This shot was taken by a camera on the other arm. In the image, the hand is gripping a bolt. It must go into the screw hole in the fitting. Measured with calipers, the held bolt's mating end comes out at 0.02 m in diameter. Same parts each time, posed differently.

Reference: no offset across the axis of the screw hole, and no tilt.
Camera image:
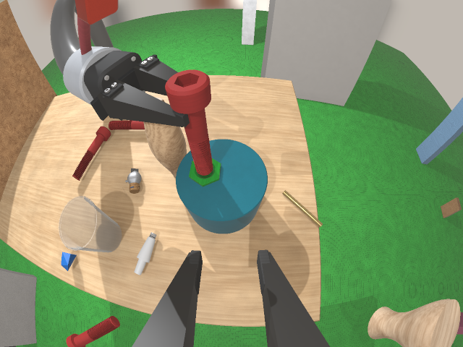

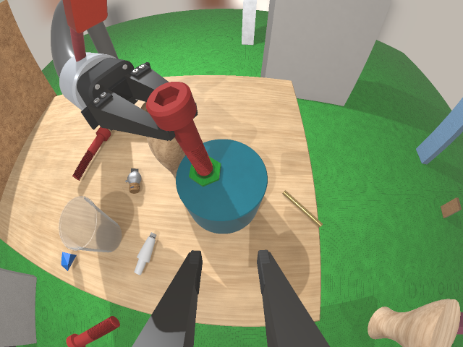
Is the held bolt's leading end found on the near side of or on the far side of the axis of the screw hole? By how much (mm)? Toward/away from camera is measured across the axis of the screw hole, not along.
0 mm

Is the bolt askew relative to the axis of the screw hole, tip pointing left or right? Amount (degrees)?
right, 7 deg

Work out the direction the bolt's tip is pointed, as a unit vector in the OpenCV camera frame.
[0.08, 0.36, 0.93]

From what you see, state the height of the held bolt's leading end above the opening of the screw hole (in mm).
3 mm

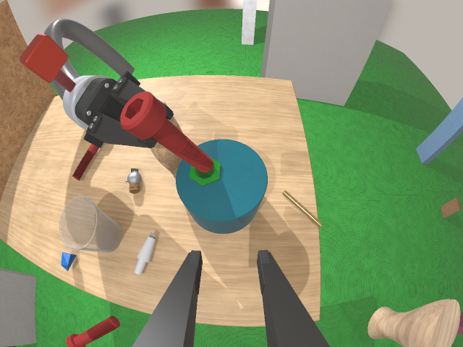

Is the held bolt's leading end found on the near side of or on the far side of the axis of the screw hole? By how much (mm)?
far side, 3 mm

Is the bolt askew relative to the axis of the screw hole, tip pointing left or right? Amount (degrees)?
right, 20 deg

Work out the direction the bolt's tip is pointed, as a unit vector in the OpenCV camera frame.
[0.31, 0.29, 0.91]

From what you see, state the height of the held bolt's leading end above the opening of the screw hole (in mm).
4 mm
